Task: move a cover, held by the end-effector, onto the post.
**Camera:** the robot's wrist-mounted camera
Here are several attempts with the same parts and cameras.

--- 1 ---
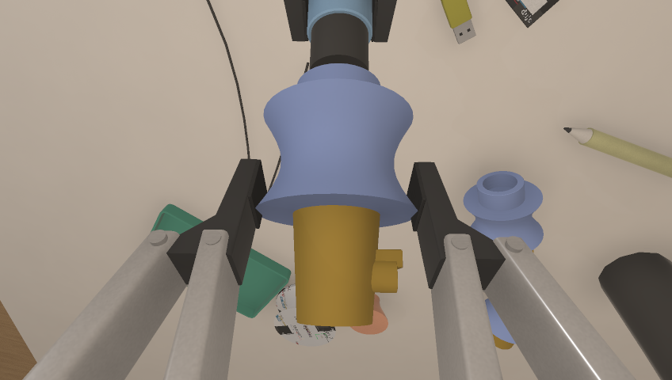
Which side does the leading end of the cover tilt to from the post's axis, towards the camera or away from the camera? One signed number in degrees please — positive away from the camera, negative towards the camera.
0

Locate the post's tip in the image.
(339, 74)

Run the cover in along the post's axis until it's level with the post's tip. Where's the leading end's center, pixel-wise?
(339, 74)

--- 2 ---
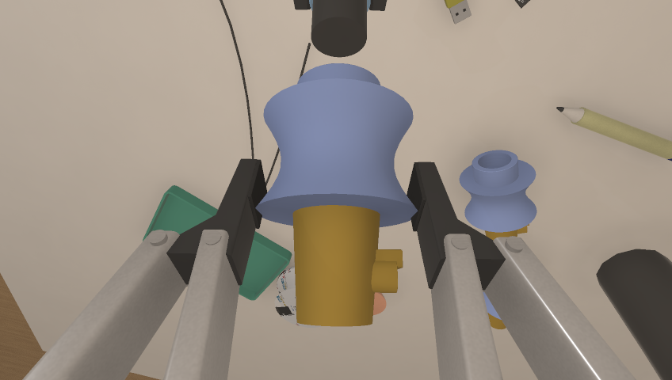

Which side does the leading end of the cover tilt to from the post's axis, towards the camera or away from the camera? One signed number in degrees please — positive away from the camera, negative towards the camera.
0

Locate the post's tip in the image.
(338, 38)

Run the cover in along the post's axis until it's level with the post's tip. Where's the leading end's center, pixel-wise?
(340, 33)

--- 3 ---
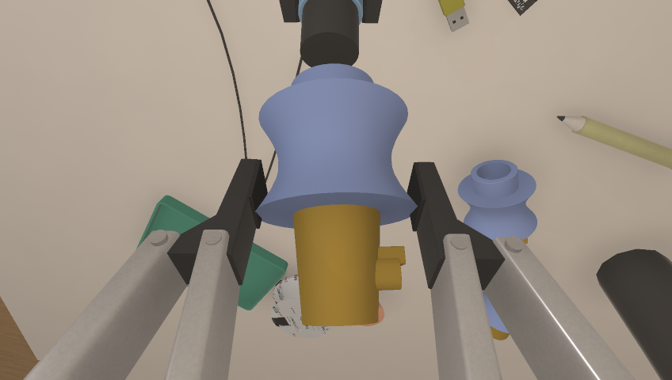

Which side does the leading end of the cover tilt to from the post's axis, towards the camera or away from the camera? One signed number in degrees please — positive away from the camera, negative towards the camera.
1

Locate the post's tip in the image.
(329, 53)

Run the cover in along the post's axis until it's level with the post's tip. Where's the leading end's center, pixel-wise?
(333, 56)

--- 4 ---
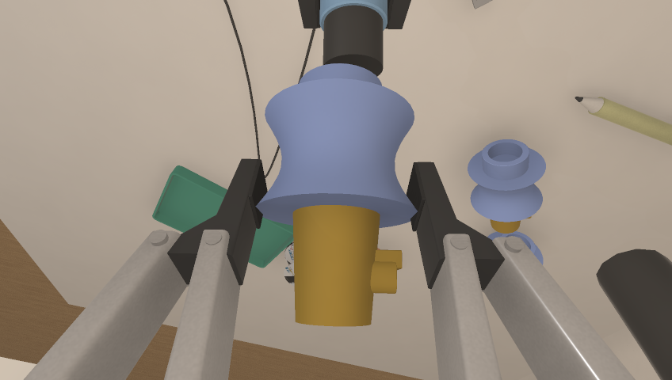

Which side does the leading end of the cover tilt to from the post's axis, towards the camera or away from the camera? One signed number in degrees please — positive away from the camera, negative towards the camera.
10

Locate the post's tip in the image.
(352, 69)

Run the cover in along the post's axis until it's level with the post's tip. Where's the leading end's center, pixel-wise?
(340, 69)

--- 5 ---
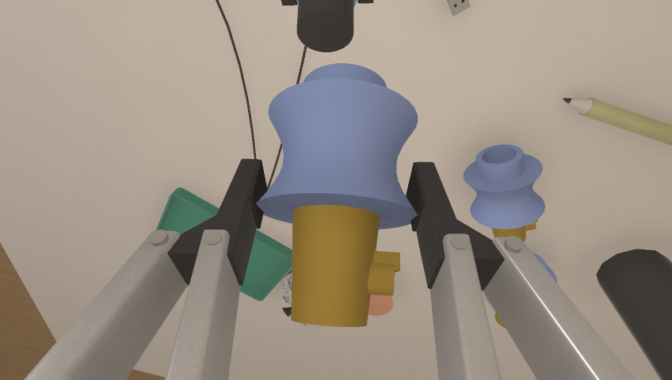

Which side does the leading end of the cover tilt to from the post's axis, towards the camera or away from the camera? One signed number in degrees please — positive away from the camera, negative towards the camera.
0

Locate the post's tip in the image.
(325, 32)

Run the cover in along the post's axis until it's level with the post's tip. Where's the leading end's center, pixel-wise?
(345, 33)
